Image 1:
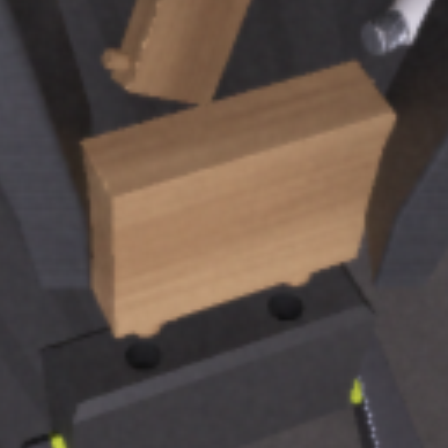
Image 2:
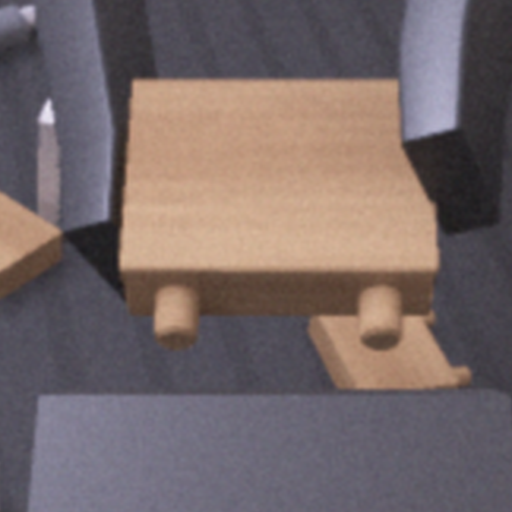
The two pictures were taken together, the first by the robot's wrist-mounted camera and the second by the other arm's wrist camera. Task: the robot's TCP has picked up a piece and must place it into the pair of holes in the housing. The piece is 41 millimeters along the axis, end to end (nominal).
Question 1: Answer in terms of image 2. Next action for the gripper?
It's lined up and straight, so push it straight in.
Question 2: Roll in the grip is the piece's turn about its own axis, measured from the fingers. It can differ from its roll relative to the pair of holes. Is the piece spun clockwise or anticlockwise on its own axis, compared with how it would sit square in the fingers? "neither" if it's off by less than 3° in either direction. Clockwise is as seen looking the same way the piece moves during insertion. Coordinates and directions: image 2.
anticlockwise
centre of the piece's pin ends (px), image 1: [220, 298]
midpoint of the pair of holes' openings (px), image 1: [215, 330]
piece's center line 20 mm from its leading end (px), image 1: [229, 222]
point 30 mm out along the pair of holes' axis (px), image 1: [227, 222]
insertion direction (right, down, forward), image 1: [0.00, 0.52, 0.86]
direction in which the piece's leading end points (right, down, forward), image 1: [-0.01, 0.52, 0.86]
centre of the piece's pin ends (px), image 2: [278, 341]
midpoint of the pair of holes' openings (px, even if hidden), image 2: [277, 406]
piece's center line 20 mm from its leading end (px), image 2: [279, 220]
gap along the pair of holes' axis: 10 mm
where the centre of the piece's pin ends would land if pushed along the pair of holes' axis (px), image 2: [278, 406]
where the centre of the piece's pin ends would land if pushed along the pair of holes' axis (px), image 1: [216, 330]
